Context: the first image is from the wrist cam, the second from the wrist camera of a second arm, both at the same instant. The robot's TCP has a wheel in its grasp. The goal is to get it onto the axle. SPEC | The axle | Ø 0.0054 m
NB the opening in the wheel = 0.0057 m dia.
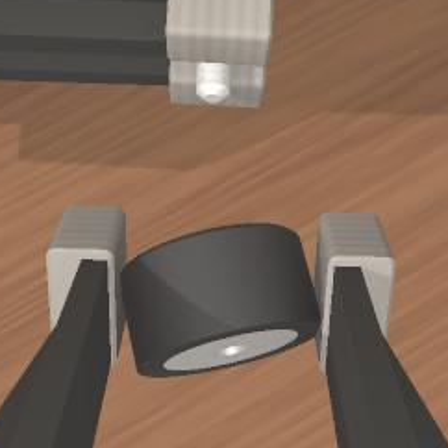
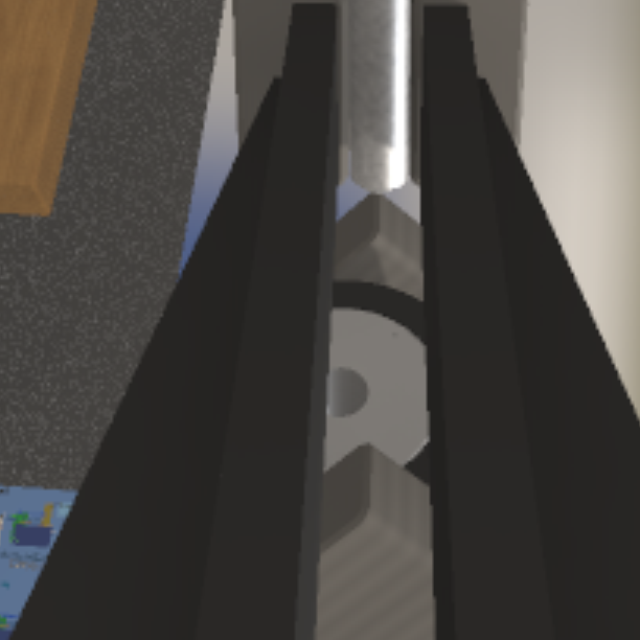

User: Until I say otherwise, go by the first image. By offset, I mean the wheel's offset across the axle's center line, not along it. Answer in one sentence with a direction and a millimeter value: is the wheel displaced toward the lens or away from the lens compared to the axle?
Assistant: It is displaced 3.7 mm away from the lens.
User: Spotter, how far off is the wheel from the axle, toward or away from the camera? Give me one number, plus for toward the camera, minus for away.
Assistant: -3.7 mm
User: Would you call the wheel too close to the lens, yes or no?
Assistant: No
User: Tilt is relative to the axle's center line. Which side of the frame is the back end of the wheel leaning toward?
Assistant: Right
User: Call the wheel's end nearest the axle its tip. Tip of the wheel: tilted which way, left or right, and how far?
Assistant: 15° to the left
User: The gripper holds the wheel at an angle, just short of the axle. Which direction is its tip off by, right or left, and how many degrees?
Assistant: Left, 15 degrees
